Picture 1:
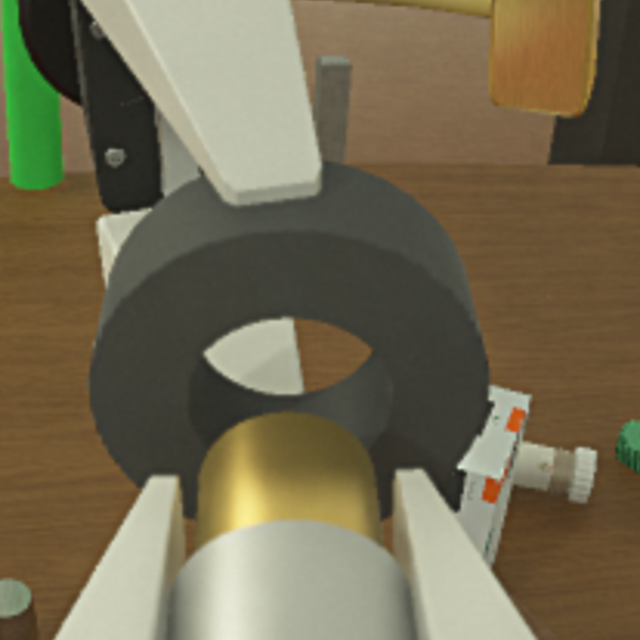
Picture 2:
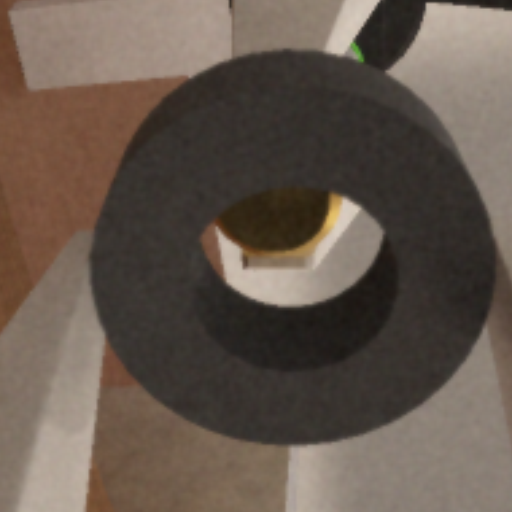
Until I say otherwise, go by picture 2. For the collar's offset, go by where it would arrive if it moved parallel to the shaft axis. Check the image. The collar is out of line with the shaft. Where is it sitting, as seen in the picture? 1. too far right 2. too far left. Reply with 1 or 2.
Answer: 1
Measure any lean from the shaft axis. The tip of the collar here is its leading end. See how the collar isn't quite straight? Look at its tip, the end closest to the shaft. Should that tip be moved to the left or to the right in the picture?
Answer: Right
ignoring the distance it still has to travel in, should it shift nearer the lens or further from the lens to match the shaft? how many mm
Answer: further from the lens, 1.8 mm
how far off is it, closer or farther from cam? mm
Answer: closer, 1.8 mm
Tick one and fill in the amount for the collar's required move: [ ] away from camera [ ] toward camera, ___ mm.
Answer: Away from camera, 1.8 mm
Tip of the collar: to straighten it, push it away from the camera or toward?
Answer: Toward
